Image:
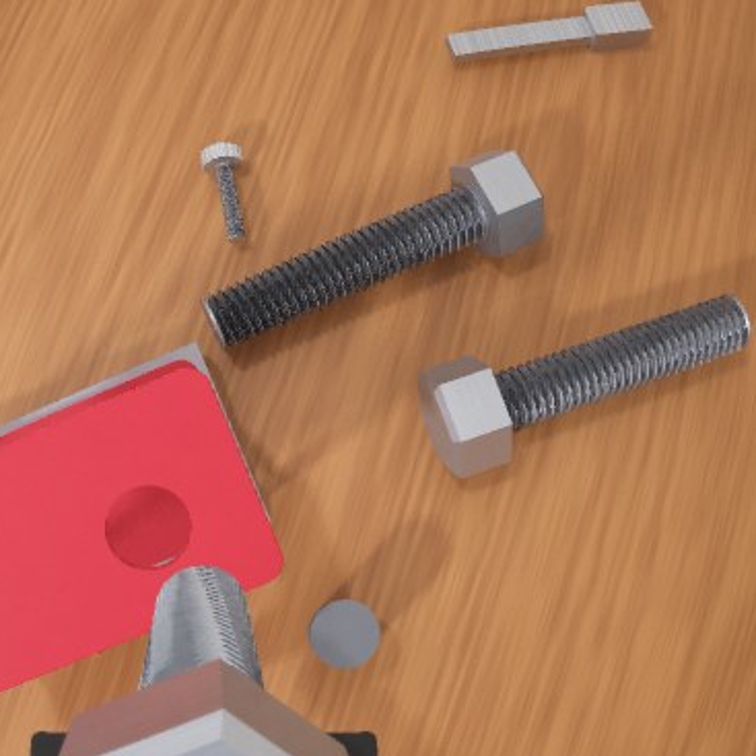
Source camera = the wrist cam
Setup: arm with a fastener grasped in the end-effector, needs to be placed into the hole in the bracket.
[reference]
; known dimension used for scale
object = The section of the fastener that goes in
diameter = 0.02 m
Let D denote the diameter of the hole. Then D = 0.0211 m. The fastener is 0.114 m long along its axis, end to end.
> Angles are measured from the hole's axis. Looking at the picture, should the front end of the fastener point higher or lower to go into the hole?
higher
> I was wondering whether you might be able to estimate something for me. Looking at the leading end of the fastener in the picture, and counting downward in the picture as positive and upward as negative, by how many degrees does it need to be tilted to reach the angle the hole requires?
-3°
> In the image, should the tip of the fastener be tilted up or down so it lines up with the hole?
up
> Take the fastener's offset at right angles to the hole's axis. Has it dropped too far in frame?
Yes
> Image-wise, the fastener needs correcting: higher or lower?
Higher
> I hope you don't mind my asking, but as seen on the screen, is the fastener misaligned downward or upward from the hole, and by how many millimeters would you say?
Downward, 11.4 mm
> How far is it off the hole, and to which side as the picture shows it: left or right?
11.5 mm to the right
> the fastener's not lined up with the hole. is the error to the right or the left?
to the right
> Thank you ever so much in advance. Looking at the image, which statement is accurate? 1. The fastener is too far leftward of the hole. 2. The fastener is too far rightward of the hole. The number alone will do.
2
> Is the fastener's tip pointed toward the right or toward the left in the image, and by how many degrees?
Toward the right, 3°
